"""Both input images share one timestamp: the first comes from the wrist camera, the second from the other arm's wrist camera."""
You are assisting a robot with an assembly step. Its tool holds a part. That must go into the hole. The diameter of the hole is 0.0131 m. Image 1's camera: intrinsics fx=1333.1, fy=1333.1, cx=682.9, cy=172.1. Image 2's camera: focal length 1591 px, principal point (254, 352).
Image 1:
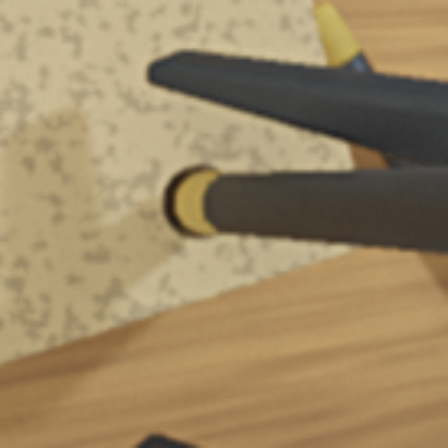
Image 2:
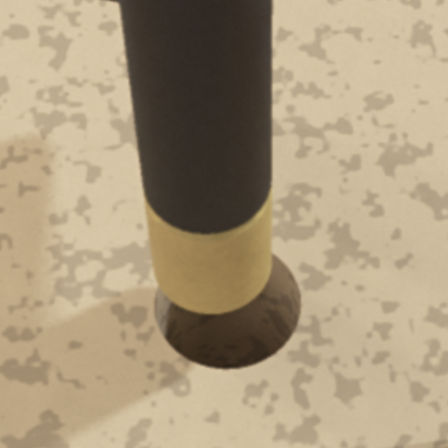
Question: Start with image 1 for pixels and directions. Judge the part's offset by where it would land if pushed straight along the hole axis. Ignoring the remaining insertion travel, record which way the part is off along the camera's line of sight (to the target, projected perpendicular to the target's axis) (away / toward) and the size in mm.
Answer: Toward, 1.2 mm
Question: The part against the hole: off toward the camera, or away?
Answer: toward the camera
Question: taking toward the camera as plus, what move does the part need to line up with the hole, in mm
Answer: -1.2 mm
